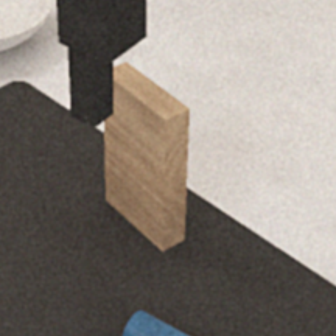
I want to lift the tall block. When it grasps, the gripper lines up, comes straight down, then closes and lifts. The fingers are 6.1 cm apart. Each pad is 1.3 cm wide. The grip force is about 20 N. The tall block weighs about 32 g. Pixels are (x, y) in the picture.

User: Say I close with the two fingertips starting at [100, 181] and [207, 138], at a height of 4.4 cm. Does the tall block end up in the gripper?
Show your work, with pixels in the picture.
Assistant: Way in: clear.
The fingers overlap it by 3.6 cm from their tips.
Width at the pads: 1.4 cm
Once gripped, the pads press on it head-on.
Weight: about 32 g
Center of mass: [144, 157], 0.8 cm horizontally from the middle of where it's gripped
The pads can hold that.
Answer: Yes.
